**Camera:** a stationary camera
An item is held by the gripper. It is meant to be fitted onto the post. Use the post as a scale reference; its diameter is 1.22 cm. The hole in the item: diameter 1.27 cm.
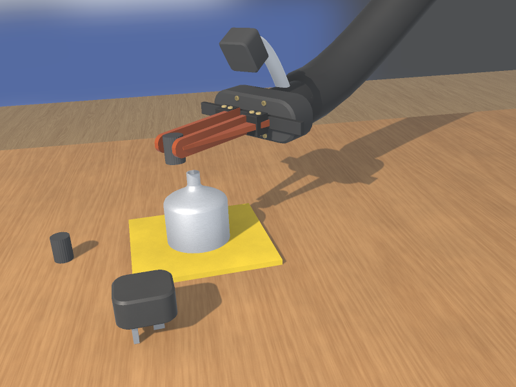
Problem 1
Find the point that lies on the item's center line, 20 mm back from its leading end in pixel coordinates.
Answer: (173, 139)
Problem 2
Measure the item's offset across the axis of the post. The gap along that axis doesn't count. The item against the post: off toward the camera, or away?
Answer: toward the camera
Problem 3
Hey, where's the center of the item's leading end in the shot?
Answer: (175, 162)
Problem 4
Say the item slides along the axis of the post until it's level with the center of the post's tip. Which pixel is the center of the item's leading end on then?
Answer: (177, 183)
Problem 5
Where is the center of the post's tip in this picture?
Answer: (192, 172)
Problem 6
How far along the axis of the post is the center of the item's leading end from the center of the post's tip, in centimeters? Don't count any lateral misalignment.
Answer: 1.96 cm
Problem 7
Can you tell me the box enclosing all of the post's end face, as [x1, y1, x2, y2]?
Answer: [186, 169, 199, 174]
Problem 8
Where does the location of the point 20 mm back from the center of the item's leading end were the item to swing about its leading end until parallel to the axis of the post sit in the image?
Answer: (173, 139)
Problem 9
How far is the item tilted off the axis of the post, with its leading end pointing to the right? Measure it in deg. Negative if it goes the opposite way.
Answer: 0
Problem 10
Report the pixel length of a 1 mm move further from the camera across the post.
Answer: 0.4
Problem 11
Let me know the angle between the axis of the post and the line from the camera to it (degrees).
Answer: 70°
